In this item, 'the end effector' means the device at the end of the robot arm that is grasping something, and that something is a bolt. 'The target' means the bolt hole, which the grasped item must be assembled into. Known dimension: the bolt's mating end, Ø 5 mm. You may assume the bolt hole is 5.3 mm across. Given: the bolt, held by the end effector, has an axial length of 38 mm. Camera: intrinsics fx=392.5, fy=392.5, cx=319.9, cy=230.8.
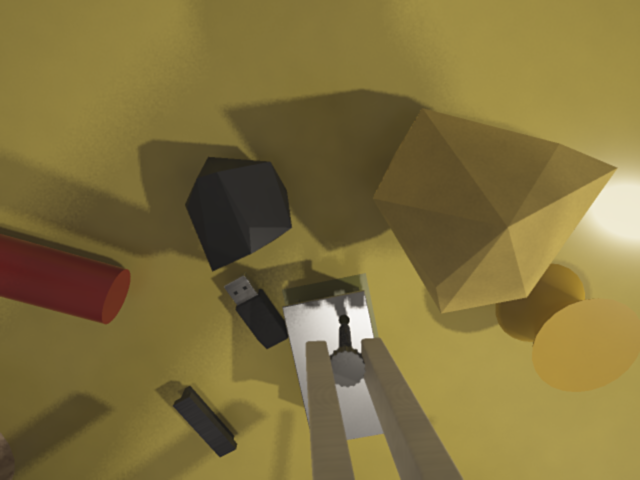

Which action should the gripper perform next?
It's lined up and straight, so guide it straight in.
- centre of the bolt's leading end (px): [344, 328]
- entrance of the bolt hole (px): [344, 320]
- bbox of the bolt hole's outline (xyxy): [338, 314, 350, 326]
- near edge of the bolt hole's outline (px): [343, 314]
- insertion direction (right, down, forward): [0.04, -0.09, 0.99]
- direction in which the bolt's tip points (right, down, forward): [0.04, -0.09, 0.99]
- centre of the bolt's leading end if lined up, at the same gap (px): [344, 328]
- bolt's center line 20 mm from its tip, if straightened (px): [345, 347]
